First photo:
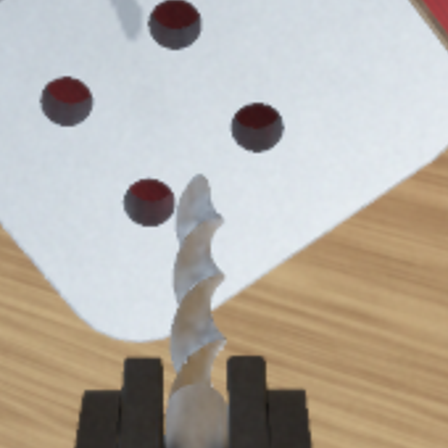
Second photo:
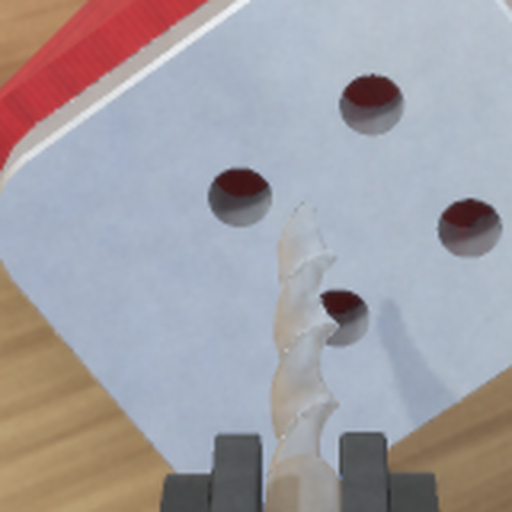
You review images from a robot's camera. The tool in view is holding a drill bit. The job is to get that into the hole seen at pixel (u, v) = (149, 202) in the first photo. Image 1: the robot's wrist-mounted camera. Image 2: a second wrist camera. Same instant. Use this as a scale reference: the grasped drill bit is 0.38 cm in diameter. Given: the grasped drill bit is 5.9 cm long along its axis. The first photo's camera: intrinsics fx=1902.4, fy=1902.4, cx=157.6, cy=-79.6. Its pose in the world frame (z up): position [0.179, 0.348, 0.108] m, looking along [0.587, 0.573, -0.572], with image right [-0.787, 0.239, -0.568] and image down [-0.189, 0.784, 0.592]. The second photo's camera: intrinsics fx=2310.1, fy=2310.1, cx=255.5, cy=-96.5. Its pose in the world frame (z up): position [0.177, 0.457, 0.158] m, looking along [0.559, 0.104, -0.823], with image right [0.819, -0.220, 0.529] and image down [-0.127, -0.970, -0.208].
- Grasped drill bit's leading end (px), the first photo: [200, 195]
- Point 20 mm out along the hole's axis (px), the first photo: [140, 313]
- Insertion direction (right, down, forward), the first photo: [0.03, -0.27, 0.96]
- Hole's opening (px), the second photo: [371, 105]
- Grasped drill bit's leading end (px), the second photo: [307, 228]
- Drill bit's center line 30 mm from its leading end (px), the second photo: [303, 460]
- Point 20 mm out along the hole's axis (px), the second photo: [379, 222]
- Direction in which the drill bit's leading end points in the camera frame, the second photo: [0.03, -0.27, 0.96]
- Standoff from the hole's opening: 0.010 m
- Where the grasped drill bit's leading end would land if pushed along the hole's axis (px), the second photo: [307, 171]
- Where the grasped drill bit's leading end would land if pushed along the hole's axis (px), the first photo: [201, 148]

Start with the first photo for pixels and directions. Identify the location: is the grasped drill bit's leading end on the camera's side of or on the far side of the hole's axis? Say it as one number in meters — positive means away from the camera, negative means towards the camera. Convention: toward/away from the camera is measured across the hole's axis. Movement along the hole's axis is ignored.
-0.005

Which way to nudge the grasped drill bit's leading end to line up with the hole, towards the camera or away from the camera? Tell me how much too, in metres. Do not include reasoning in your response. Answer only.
Away, 0.005 m

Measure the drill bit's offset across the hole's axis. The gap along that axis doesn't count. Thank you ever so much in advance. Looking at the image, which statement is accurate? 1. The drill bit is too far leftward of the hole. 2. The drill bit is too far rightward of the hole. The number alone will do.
2

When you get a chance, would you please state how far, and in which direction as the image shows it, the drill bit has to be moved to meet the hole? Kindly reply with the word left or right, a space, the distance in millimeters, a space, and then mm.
left 4 mm

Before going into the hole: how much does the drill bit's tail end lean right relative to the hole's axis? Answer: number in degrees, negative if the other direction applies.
0

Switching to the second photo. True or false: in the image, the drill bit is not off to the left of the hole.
False
